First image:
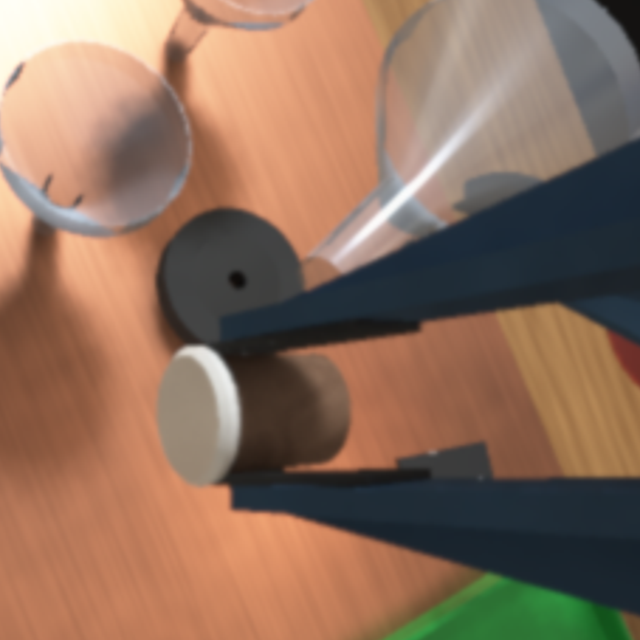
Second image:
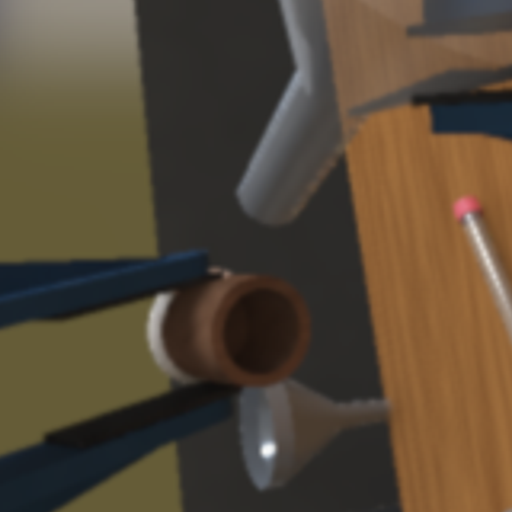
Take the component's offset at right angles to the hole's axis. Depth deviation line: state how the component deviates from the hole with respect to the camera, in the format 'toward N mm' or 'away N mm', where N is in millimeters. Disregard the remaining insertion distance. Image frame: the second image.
toward 1.6 mm
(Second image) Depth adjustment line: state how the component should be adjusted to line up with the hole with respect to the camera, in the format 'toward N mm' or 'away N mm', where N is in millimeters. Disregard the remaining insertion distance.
away 1.6 mm
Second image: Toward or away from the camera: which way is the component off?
Toward the camera
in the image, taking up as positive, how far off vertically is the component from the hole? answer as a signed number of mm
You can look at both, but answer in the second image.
+22.4 mm
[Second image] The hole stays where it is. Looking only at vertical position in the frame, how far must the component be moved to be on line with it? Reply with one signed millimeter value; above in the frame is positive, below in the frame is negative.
-22.4 mm
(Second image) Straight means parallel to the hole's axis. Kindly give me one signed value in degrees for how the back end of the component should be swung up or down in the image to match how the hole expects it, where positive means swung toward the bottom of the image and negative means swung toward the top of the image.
+34°
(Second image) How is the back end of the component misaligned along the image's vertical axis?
Tilted up
